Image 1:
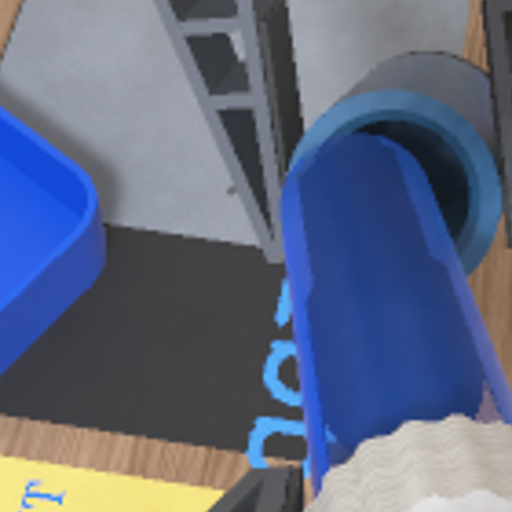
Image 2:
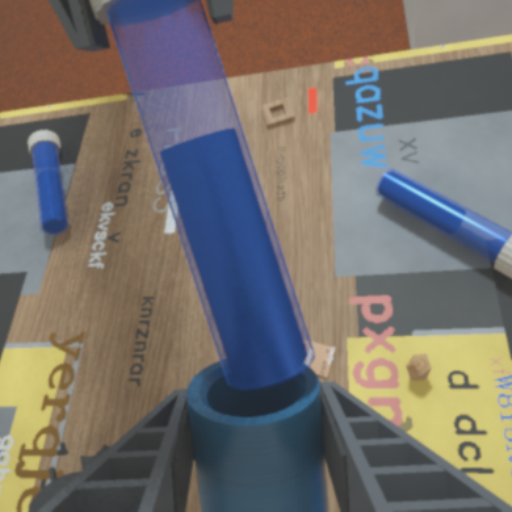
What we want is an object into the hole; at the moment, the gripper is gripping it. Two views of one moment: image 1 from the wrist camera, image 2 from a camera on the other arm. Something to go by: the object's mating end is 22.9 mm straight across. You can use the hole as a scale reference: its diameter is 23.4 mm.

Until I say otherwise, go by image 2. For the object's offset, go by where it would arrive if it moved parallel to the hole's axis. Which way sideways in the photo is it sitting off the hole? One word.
right
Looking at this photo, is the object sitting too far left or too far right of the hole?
It's sitting too far right.
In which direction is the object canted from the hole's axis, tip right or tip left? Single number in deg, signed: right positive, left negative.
12
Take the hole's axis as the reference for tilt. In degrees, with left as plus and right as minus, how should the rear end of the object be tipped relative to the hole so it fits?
-12°
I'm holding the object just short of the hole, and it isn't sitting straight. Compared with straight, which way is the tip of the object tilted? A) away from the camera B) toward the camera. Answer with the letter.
B
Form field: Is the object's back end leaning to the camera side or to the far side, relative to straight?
The back end leans 10° to the far side.
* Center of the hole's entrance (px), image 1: (392, 197)
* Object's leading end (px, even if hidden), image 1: (355, 204)
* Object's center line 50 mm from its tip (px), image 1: (391, 347)
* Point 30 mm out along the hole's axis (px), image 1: (364, 243)
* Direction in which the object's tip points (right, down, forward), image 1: [-0.13, -0.19, 0.97]
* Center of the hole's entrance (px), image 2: (252, 385)
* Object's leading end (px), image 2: (272, 370)
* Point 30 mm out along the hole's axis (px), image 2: (241, 271)
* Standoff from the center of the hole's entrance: 3.5 mm
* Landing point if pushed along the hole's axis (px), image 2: (273, 383)
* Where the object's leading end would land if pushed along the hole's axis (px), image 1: (358, 199)
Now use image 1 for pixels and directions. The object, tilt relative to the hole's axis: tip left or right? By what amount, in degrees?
Left, 13°
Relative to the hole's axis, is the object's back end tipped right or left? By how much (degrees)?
Right, 13°
